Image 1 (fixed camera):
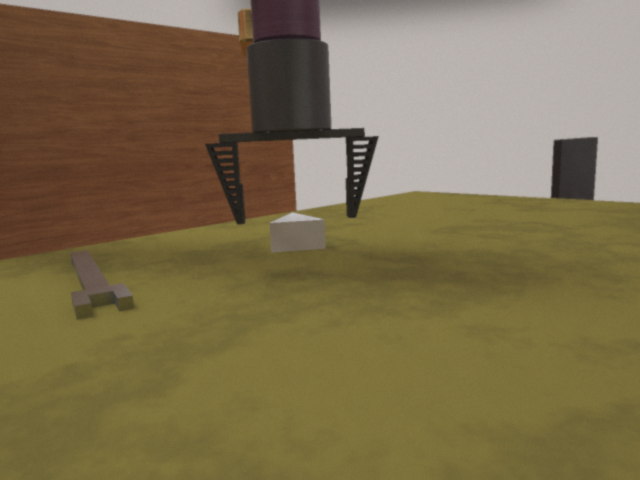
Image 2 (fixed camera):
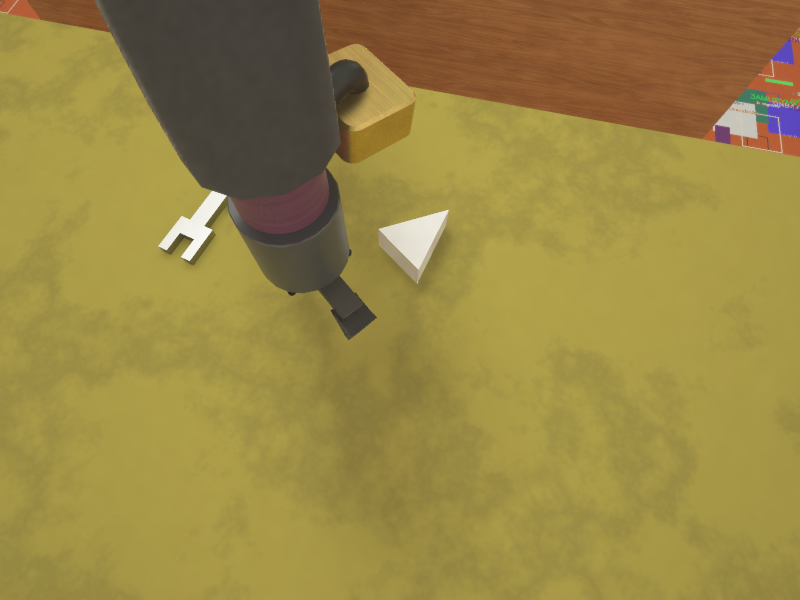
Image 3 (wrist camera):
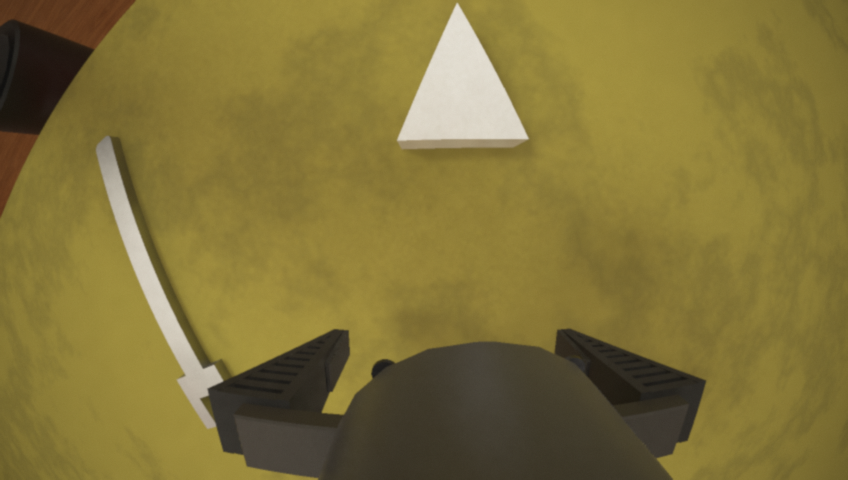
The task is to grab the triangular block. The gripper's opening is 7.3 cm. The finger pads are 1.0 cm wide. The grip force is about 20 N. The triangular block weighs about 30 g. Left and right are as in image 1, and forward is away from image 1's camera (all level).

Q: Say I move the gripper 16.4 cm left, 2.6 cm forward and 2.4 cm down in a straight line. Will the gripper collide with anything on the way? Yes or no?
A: No
